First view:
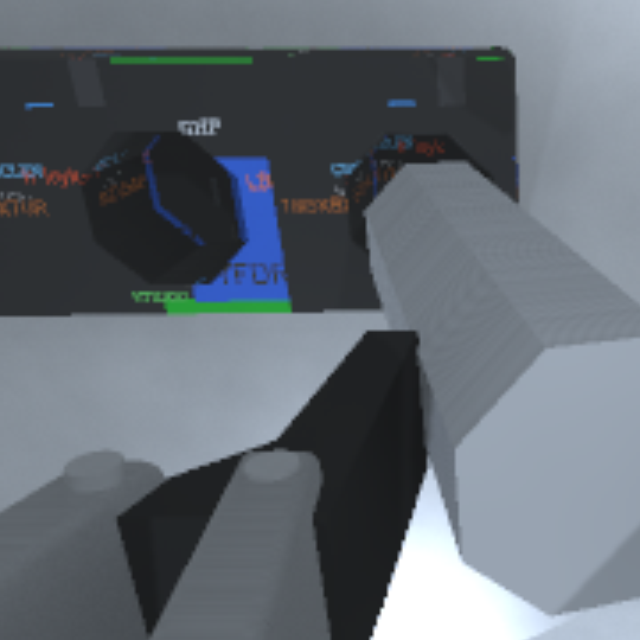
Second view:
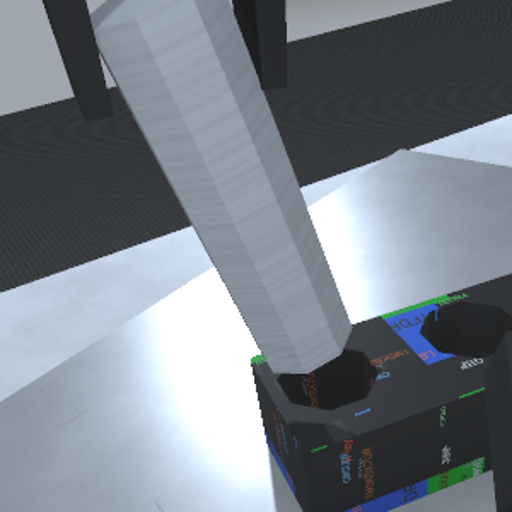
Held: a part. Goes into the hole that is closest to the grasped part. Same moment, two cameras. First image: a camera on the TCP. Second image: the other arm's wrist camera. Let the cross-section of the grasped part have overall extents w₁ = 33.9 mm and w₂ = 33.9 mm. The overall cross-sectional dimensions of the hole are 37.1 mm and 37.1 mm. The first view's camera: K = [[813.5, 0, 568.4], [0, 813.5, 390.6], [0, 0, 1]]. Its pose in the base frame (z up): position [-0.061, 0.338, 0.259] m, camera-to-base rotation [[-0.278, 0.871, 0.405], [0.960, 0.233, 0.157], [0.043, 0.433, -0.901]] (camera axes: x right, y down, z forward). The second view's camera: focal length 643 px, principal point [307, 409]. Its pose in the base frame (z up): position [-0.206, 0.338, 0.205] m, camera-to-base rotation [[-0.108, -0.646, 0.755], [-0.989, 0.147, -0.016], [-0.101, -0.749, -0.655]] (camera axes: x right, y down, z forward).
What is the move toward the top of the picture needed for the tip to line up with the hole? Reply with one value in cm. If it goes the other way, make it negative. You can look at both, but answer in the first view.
0.2

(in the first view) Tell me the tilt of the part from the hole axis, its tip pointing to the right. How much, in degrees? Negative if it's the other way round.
-14.7

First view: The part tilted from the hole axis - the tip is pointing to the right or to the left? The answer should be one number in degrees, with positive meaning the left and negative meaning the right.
14.7

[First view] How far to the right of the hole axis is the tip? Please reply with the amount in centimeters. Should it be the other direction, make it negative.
0.7

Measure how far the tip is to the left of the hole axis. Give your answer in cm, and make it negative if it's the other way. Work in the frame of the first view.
-0.7

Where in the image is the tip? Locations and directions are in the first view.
[440, 235]

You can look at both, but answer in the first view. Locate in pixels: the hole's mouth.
[421, 208]

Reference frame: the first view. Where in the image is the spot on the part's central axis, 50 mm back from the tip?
[482, 297]

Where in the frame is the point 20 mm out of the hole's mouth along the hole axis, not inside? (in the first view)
[410, 227]

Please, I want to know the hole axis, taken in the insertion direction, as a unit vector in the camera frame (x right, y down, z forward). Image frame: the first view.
[-0.04, -0.43, 0.90]

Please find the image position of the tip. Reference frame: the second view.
[305, 339]

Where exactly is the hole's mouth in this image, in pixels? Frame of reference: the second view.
[328, 376]

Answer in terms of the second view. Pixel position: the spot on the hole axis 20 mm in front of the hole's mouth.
[323, 334]

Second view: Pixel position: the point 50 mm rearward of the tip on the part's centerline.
[255, 229]

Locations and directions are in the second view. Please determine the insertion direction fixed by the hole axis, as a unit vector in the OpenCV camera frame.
[0.10, 0.75, 0.66]

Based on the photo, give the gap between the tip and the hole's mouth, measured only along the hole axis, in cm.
1.8 cm

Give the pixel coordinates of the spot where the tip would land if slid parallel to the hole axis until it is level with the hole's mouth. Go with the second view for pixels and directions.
[310, 378]

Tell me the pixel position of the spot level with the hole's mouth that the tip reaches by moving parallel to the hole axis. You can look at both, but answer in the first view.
[447, 216]

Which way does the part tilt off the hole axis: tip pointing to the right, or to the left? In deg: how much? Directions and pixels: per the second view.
right, 13.5°

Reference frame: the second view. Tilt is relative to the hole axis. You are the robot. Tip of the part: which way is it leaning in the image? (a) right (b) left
a
